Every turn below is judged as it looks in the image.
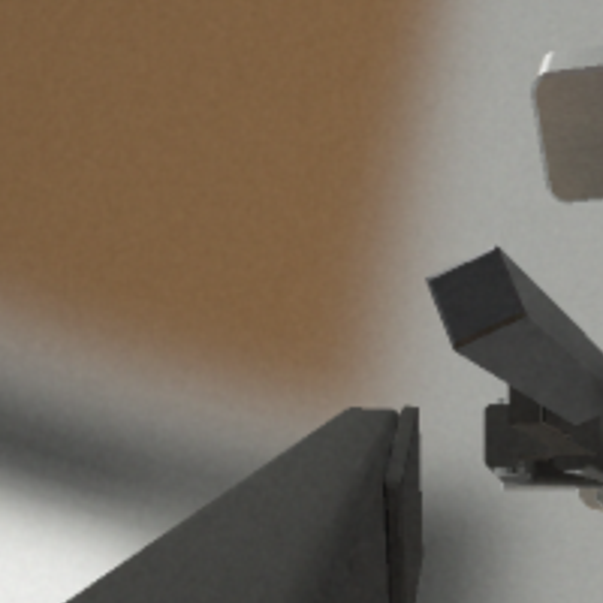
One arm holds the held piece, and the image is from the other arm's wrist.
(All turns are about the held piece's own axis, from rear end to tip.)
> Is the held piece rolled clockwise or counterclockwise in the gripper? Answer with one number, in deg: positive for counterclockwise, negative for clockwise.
21.6
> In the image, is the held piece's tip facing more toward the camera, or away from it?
Toward
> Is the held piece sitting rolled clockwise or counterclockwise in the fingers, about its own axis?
Counterclockwise
